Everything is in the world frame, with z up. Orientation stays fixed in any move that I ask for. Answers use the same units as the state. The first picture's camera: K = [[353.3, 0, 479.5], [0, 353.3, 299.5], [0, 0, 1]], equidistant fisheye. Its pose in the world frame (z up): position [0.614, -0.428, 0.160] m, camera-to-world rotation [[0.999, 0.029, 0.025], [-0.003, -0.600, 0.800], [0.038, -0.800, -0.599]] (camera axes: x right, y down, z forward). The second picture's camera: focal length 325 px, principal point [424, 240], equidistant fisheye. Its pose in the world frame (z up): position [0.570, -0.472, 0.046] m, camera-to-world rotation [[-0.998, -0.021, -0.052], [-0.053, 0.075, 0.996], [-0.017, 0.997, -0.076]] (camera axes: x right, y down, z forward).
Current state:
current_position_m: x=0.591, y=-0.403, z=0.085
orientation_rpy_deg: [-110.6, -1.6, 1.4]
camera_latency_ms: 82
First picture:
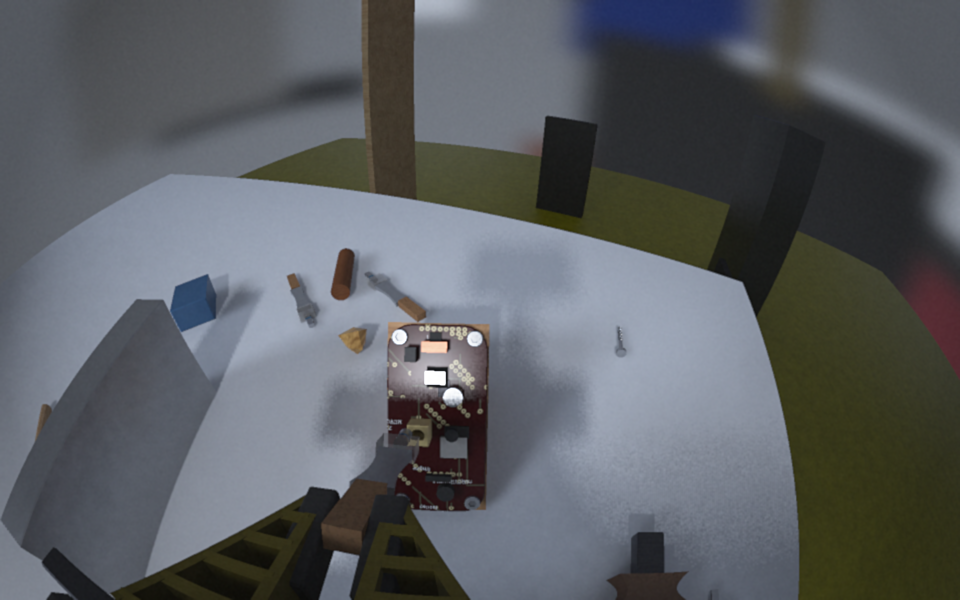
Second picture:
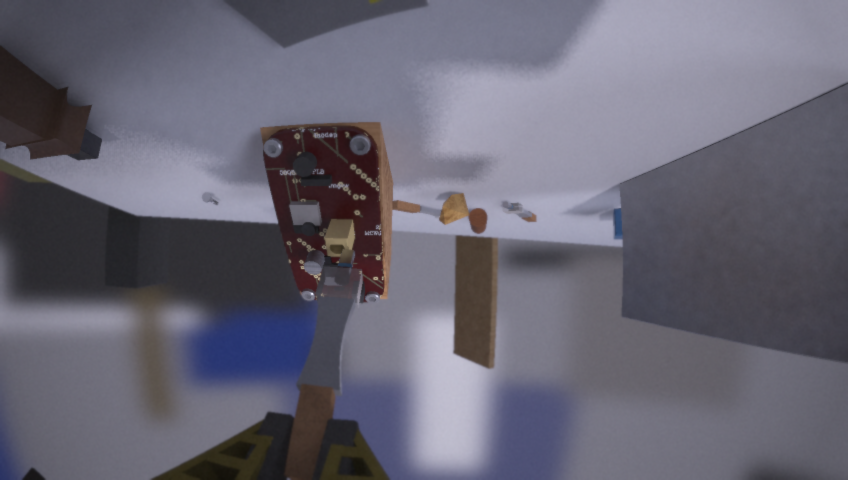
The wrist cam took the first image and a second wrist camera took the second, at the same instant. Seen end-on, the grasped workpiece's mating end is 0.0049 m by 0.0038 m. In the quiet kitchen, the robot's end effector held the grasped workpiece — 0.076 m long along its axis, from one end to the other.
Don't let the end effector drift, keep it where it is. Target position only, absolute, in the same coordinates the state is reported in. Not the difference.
x=0.591, y=-0.403, z=0.085

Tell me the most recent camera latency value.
82 ms
